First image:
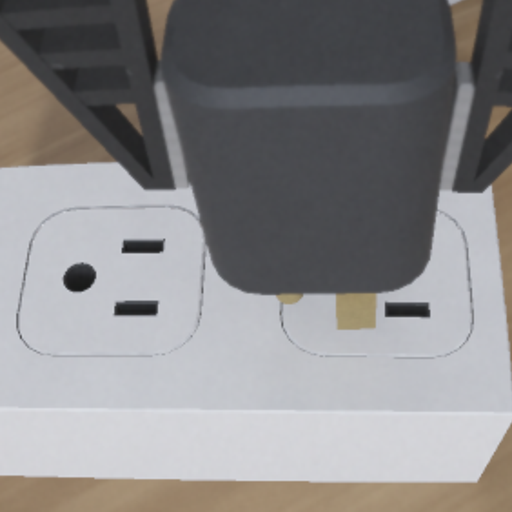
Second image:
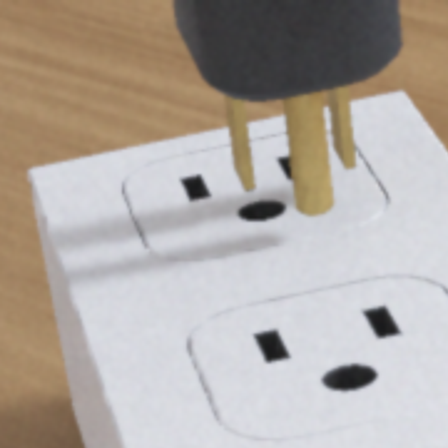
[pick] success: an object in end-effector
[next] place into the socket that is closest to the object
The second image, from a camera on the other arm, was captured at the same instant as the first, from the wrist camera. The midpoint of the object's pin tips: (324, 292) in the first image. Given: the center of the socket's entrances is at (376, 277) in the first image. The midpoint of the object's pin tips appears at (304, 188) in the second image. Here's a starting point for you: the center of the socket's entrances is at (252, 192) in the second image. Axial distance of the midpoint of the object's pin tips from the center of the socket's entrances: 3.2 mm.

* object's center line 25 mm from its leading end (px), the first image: (319, 206)
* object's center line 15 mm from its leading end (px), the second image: (291, 72)
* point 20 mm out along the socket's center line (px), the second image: (230, 39)
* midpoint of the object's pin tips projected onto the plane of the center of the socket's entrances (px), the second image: (307, 212)
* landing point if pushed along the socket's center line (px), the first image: (324, 302)
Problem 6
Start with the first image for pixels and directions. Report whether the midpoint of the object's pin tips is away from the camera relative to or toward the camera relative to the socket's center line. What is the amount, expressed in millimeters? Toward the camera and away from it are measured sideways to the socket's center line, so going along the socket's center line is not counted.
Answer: 5.9 mm toward
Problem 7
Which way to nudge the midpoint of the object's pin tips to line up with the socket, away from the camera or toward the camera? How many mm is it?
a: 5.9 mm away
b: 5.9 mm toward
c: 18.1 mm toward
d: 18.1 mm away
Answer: a
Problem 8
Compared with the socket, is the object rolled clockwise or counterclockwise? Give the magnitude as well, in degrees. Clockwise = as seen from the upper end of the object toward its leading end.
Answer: 0°
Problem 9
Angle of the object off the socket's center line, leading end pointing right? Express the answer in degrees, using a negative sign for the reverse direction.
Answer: 3
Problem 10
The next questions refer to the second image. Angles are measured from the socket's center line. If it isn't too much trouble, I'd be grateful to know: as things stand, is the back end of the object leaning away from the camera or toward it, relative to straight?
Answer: Toward
